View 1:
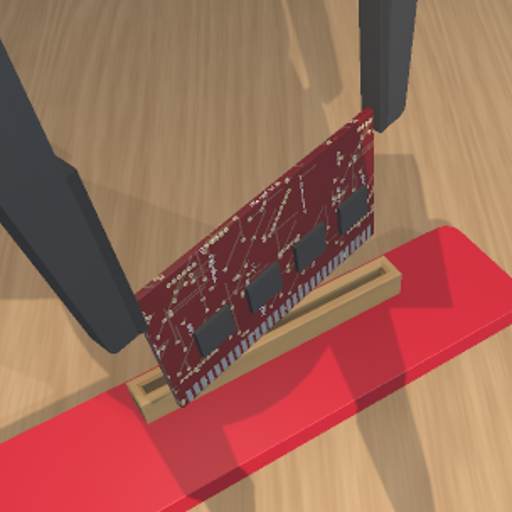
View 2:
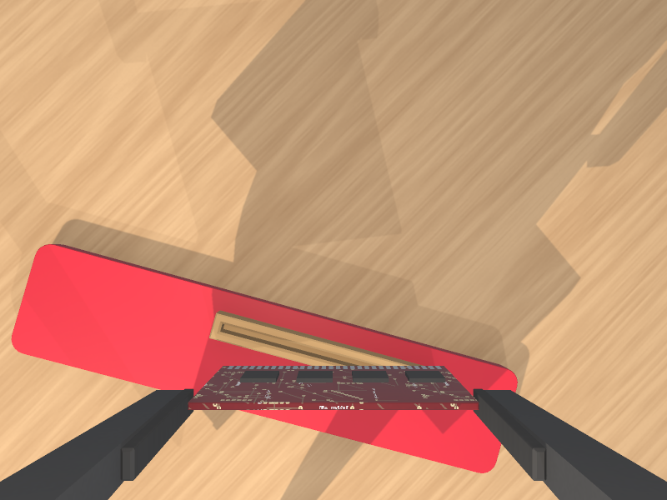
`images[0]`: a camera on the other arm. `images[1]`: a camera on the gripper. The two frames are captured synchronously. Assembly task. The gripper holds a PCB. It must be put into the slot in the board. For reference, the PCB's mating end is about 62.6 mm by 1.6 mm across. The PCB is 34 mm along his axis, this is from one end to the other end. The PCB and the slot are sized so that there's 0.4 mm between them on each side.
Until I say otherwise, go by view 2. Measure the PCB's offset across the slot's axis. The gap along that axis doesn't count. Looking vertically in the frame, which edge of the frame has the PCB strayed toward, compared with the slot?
The bottom edge

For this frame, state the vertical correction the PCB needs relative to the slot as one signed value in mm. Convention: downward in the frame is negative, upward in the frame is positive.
+2 mm

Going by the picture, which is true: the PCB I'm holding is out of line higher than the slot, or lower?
lower

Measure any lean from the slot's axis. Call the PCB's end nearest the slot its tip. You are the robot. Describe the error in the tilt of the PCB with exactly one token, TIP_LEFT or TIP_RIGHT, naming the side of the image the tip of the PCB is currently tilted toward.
TIP_RIGHT

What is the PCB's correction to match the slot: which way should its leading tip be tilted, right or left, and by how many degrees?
Left, 3 degrees

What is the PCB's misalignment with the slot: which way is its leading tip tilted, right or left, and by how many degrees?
Right, 3 degrees

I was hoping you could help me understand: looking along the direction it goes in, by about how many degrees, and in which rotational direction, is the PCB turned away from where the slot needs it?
16° counterclockwise

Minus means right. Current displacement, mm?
-2 mm

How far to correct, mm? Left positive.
2 mm
